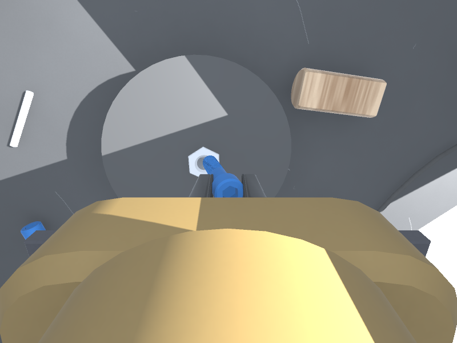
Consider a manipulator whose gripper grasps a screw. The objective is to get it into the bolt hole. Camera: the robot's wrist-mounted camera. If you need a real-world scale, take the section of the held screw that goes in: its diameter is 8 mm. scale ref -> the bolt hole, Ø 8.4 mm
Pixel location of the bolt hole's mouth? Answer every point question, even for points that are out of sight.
[204, 164]
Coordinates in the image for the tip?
[209, 162]
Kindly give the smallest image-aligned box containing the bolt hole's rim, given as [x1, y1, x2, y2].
[197, 157, 211, 170]
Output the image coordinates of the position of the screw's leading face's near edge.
[208, 155]
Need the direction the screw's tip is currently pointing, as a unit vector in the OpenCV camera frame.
[-0.26, -0.34, 0.91]
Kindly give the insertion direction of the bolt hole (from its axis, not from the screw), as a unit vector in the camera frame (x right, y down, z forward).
[-0.13, -0.36, 0.92]
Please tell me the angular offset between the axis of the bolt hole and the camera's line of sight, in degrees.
20°
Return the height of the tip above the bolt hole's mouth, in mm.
11.6 mm
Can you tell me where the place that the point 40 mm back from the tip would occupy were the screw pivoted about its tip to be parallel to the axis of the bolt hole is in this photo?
[216, 195]
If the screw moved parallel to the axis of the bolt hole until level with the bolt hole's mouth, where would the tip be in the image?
[208, 155]
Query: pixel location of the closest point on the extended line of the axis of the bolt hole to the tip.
[205, 171]
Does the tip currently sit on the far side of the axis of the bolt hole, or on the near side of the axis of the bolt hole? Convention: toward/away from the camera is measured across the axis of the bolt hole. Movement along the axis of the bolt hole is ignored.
near side
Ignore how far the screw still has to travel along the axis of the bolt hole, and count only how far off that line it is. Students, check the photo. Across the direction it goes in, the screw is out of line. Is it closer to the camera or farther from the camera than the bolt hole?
Closer
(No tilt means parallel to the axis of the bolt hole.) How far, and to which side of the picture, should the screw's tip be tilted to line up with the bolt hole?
8° to the right
